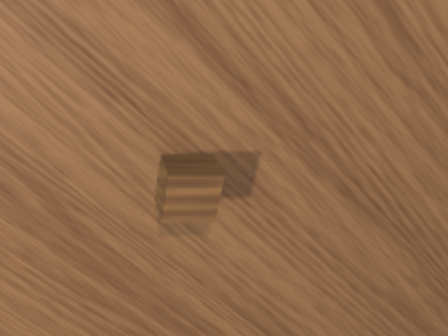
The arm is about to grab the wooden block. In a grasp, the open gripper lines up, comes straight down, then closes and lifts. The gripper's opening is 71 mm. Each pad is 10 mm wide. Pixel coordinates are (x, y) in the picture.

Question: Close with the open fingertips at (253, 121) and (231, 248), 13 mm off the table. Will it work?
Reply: No
